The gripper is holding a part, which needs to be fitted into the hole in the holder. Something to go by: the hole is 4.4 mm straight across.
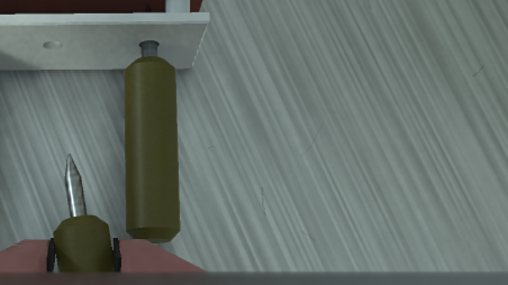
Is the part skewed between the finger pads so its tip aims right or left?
left
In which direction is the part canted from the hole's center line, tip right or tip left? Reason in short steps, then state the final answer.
Tip at (69, 154)
20 mm back along its center line: (84, 251)
If it were straight, that would be at (68, 253)
The difference has a component of 15.2 px right
At about 5.14 px/mm, that's 15.2 / 5.14 = 3.0 mm
Its back end leans asin(3.0 / 20) = 9° that way, so its tip points left
=> left
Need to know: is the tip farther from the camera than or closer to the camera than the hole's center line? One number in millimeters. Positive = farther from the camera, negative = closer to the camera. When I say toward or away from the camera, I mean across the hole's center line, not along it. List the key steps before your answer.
Tip at (69, 154), hole at (52, 45)
Gap along the axis ≈ 25.8 mm
Pushed straight in, it lands at (69, 33)
Its miss has a component of 11.9 px closer to the camera
Scale that way ≈ 1.98 px/mm
Offset = 11.9 / 1.98 = 6.0 mm
=> -6.0
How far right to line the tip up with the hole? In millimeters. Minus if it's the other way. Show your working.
Tip at (69, 154), hole at (52, 45)
Gap along the axis ≈ 25.8 mm
Pushed straight in, it lands at (69, 33)
Its miss has a component of 16.3 px right
Scale that way ≈ 4.74 px/mm
Offset = 16.3 / 4.74 = 3.4 mm
=> -3.4
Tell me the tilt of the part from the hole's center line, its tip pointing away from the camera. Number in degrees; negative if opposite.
2
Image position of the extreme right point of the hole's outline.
(63, 45)
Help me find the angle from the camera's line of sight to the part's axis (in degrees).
74
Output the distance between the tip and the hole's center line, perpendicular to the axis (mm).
6.9
